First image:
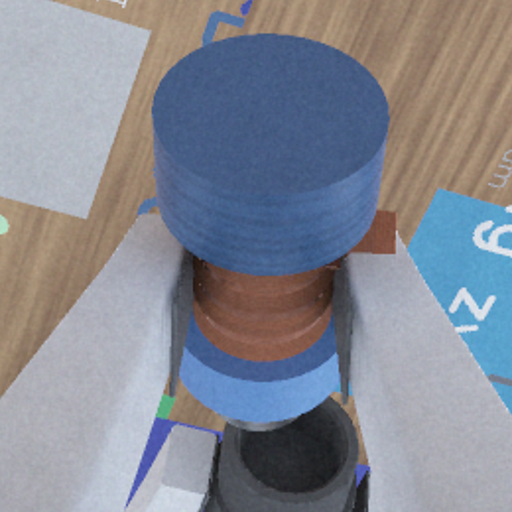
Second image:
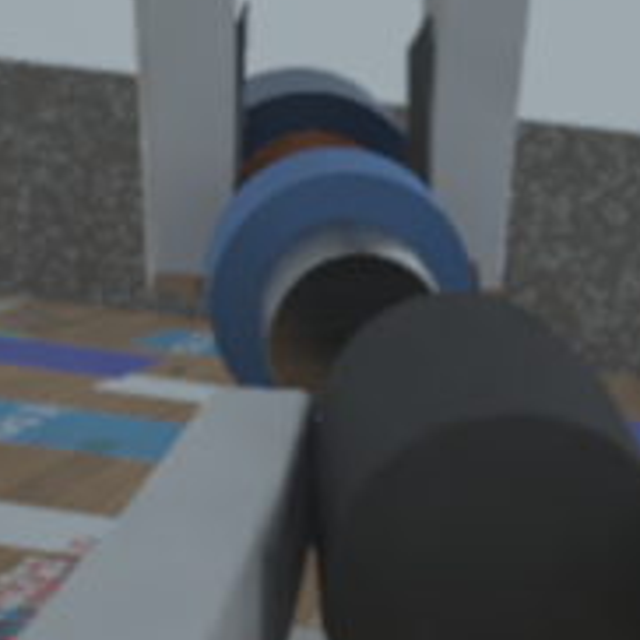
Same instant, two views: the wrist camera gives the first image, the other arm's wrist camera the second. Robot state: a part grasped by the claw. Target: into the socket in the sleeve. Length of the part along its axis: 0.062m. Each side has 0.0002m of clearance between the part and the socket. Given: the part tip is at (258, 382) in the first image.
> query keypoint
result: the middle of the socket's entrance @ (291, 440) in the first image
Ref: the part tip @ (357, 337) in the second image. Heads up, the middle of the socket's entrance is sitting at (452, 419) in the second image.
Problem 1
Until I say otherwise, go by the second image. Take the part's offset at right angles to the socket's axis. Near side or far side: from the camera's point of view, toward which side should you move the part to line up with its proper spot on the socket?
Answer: Far side
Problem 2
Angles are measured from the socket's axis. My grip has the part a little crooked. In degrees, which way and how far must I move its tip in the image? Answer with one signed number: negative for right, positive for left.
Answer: 4°
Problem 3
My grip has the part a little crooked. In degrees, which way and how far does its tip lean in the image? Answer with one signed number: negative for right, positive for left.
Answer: -4°
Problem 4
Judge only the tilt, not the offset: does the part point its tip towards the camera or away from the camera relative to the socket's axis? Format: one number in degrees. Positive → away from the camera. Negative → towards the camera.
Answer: 2
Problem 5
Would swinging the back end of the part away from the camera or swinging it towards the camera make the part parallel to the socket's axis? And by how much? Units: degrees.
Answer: away, 2 degrees
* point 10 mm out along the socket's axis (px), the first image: (298, 408)
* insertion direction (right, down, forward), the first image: [-0.11, 0.77, 0.63]
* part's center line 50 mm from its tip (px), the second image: (304, 205)
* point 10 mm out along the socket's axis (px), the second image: (441, 382)
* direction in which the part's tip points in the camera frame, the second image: [0.18, 0.17, -0.97]
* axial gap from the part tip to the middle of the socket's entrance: 18.3 mm
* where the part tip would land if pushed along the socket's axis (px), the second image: (370, 400)
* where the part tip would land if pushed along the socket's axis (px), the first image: (248, 443)
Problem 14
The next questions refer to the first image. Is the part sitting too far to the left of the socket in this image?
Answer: Yes
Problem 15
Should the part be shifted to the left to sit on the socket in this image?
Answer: No
